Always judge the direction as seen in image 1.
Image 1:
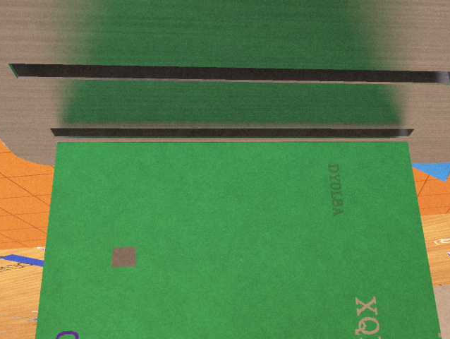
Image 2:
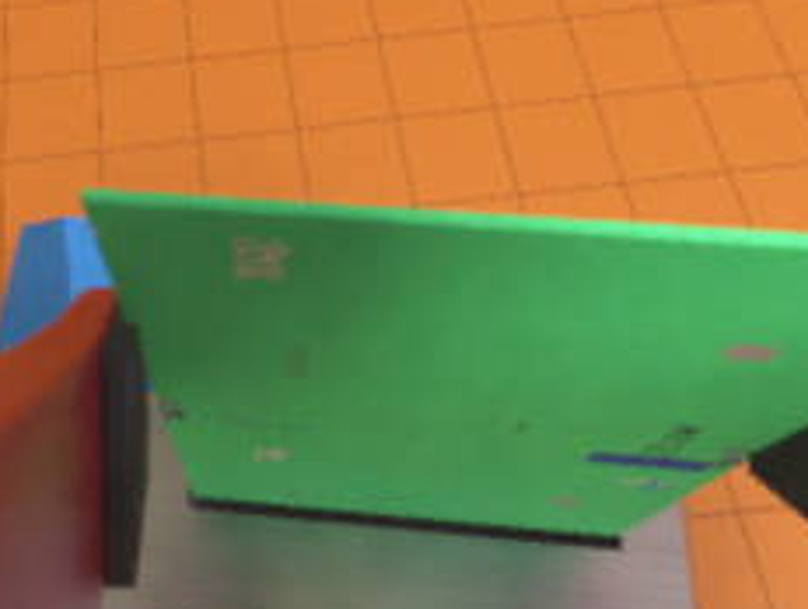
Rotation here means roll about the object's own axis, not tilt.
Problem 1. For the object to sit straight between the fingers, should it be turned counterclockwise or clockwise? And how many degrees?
6.4 degrees counterclockwise

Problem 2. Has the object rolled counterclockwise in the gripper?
No
